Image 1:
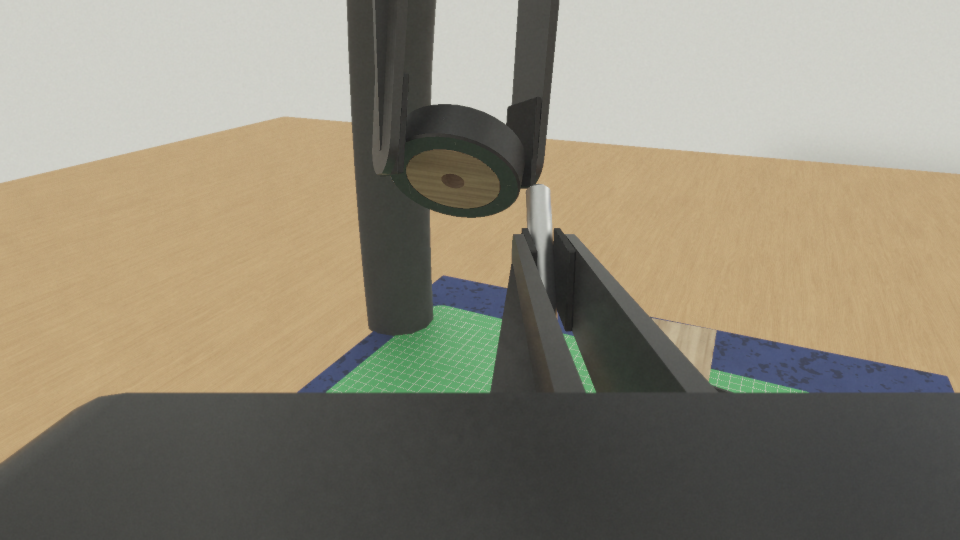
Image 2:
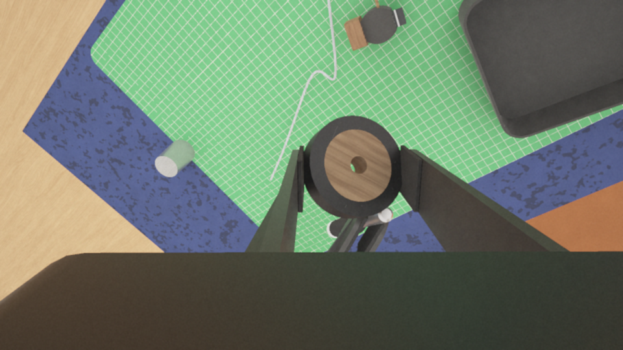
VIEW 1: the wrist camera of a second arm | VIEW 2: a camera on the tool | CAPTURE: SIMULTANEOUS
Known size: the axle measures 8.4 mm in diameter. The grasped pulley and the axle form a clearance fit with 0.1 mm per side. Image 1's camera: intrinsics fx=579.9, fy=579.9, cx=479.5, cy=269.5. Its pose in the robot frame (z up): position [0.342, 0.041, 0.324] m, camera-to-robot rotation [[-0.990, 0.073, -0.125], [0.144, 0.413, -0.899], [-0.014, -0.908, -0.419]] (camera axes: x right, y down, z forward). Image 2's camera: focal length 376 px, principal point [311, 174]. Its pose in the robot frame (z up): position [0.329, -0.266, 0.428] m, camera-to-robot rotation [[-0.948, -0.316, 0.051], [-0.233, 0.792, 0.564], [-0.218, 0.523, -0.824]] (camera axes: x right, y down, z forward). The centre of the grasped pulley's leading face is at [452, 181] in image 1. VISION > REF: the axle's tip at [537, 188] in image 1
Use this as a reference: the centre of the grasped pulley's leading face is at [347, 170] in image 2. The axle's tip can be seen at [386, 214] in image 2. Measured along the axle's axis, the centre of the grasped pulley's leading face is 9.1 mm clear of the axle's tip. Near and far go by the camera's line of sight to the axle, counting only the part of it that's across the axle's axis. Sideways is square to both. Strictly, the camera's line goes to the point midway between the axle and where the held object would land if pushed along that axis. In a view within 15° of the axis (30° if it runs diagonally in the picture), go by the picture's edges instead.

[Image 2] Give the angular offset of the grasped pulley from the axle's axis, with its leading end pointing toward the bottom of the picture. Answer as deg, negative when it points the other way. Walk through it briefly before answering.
Leading end at [347, 170]
10 mm back along its center line: [355, 166]
If it were straight, that would be at [351, 166]
The difference has a component of 2.0 px toward the bottom of the picture
At about 2.05 px/mm, that's 2.0 / 2.05 = 1.0 mm
Its back end leans asin(1.0 / 10) = 6° that way, so its leading end points toward the top of the picture
So: -6
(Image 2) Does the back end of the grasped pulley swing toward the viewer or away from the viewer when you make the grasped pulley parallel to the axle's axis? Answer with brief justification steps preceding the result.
If it were straight, the grasped pulley would be seen about 18° from end-on
It's seen about 27° from end-on
Its back end leans 27 - 18 = 9° away from the viewer, so its leading end points toward the viewer
So: Toward
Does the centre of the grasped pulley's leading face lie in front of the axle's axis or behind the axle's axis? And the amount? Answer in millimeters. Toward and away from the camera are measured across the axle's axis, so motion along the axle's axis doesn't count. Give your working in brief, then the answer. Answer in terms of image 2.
Image 2: leading end at [347, 170], axle at [386, 214]
Image 1: leading end at [452, 181], axle at [537, 188]
Let g be the gap along the axis, d the offset away from image 2's camera, and s the offset downward in image 2
s ≈ -29.6 mm
In image 2 it looks -12.2 mm out along the axis: 0.34 g + 0.92 d + 0.2 s = -12.2
In image 1 it looks 4.4 mm out along the axis: 0.85 g - 0.44 d + 0.27 s = 4.4
Solving: g = 9.3 mm, d = -10.3 mm
So: In front, 10.3 mm
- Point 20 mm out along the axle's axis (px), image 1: [535, 139]
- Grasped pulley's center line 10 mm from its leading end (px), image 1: [458, 159]
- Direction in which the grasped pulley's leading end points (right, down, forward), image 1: [-0.18, 0.87, -0.45]
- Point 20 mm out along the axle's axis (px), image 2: [400, 210]
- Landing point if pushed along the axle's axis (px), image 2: [343, 173]
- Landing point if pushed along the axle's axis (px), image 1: [452, 202]
